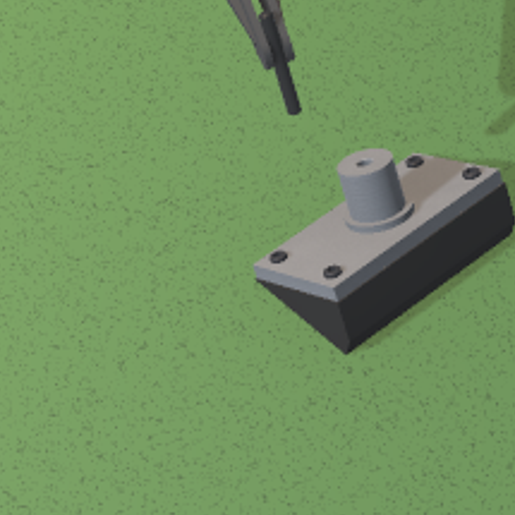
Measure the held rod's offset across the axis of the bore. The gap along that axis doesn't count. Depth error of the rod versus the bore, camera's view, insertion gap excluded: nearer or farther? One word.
nearer

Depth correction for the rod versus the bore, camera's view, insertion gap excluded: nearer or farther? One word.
farther

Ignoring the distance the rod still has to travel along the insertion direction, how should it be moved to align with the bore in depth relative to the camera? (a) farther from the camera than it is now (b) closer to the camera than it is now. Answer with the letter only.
a

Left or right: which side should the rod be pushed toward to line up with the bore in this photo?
right

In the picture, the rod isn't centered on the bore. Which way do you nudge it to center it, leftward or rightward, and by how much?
Rightward, 14.5 mm
